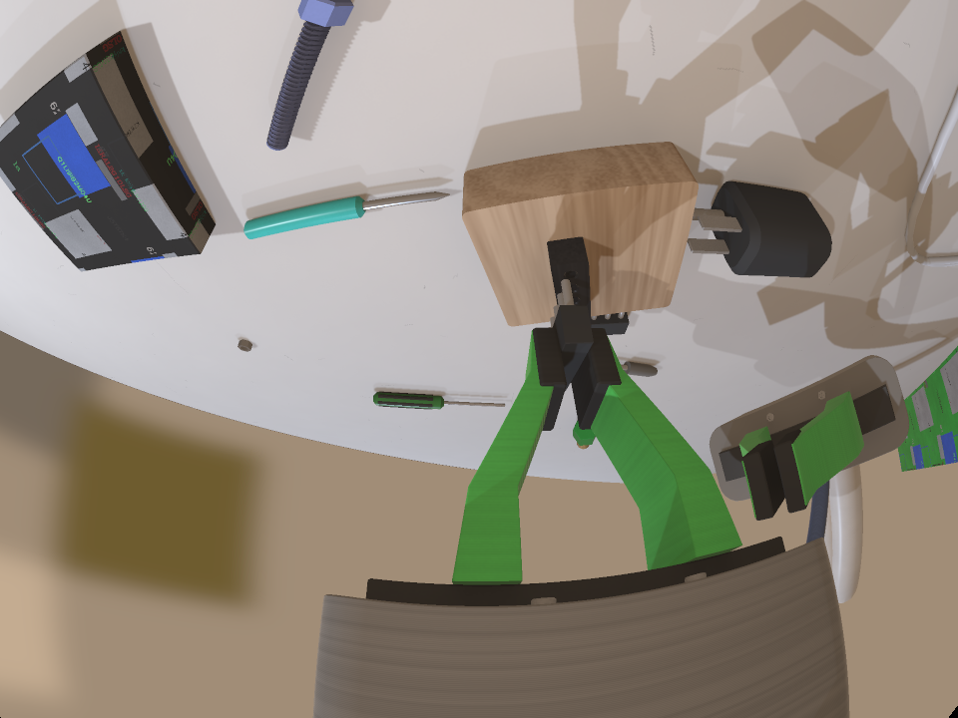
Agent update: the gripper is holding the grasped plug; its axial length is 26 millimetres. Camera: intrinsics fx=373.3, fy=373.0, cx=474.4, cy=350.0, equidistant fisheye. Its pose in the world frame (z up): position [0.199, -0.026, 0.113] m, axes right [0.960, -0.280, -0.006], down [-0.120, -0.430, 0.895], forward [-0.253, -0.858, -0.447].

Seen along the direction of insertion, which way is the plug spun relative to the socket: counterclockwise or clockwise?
It's spun clockwise.
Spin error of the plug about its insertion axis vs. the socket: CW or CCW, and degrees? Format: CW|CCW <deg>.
CW 15.5
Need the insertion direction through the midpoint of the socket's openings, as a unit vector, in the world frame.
[0.00, 0.00, -1.00]
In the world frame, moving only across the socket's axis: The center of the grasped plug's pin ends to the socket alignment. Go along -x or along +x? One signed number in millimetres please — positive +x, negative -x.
6.5
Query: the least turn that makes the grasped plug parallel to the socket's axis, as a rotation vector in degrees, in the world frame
[0, -1, 0]
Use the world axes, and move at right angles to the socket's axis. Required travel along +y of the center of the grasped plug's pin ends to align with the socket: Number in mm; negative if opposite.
0.3
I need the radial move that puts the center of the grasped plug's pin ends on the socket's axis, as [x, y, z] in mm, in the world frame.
[6.5, 0.3, 0.0]
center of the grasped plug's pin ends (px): (557, 307)
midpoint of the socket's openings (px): (573, 300)
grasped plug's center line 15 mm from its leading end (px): (562, 342)
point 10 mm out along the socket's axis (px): (577, 323)
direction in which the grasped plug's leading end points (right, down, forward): [-0.01, -0.89, 0.45]
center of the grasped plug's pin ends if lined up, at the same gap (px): (574, 304)
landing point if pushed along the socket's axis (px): (556, 303)
